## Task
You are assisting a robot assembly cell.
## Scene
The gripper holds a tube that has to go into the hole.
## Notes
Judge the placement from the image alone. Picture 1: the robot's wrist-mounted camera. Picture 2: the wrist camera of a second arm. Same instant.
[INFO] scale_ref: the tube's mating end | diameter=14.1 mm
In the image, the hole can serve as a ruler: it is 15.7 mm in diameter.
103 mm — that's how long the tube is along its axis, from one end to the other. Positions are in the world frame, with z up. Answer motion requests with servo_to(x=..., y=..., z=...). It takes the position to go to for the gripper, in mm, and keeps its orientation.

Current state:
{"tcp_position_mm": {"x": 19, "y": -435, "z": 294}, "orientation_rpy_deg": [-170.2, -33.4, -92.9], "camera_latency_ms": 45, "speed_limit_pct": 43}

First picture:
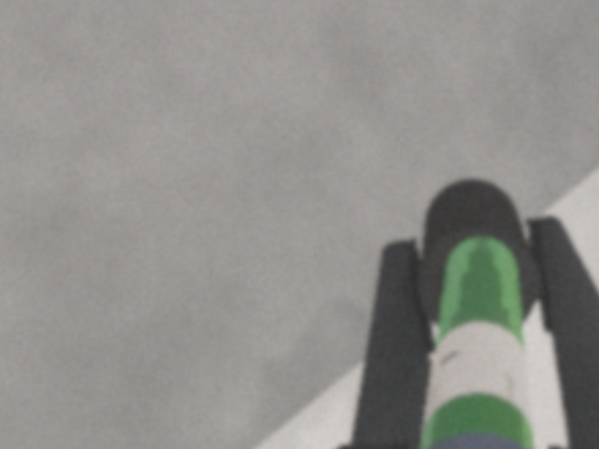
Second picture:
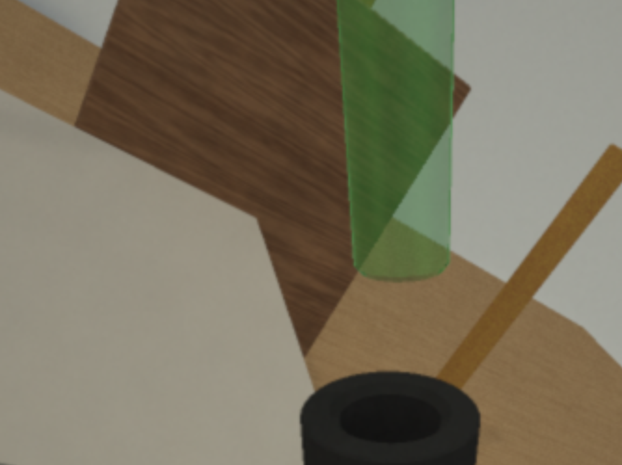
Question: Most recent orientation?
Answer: [-170.2, -33.4, -92.9]

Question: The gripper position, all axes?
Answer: {"x": 19, "y": -435, "z": 294}

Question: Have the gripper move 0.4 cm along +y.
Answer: servo_to(x=19, y=-431, z=294)
